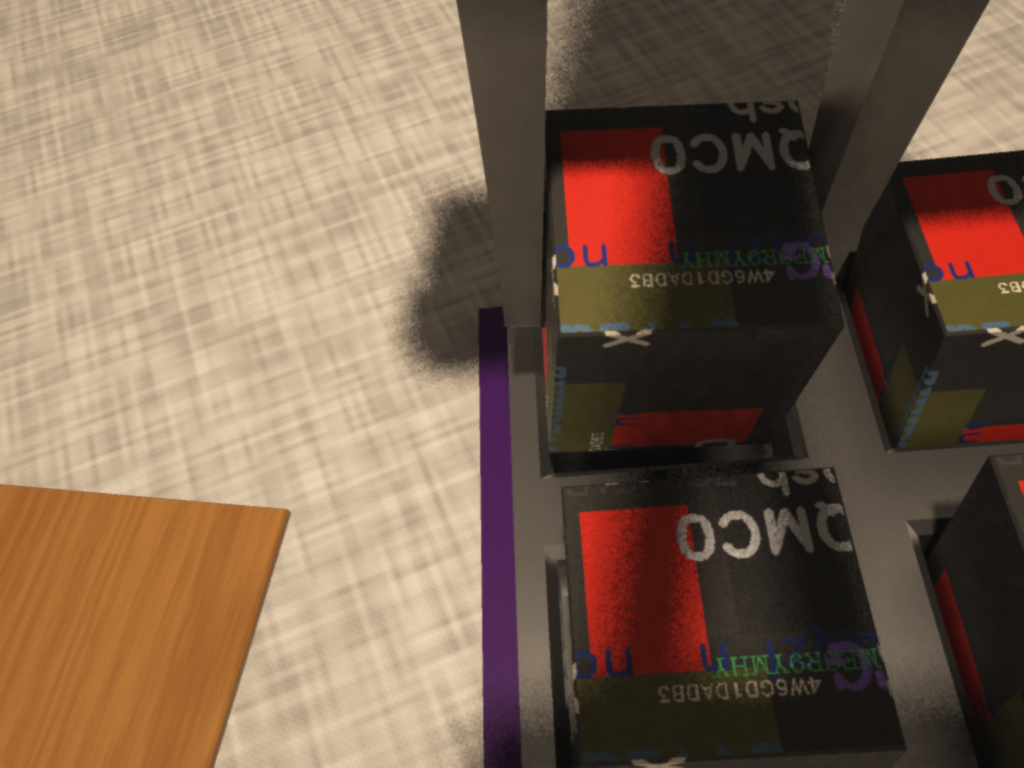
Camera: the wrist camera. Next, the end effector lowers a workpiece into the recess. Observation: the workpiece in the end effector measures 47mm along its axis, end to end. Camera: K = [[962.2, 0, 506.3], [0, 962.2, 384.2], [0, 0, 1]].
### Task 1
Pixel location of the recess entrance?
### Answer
[658, 361]
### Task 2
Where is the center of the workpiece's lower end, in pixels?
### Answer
[647, 351]
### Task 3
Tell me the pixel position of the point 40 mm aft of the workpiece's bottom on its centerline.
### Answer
[678, 235]
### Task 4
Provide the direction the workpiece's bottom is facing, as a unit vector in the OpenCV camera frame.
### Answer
[0.01, 0.42, 0.91]
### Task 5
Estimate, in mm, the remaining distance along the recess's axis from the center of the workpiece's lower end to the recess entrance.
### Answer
5.5 mm
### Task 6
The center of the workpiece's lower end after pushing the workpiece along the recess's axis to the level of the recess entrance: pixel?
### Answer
[647, 367]
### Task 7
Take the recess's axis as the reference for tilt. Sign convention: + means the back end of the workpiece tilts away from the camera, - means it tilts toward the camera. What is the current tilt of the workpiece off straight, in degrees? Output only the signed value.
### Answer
-10
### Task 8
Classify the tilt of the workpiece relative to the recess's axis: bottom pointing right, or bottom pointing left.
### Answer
left
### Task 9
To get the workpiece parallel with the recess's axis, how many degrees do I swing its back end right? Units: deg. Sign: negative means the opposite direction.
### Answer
-6
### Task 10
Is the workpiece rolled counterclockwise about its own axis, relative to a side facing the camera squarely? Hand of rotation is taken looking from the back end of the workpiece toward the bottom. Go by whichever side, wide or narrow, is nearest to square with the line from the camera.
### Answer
yes
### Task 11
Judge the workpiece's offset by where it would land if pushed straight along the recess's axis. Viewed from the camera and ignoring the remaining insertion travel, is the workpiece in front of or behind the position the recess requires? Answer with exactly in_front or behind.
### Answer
in_front
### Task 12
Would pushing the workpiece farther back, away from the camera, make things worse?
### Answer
No
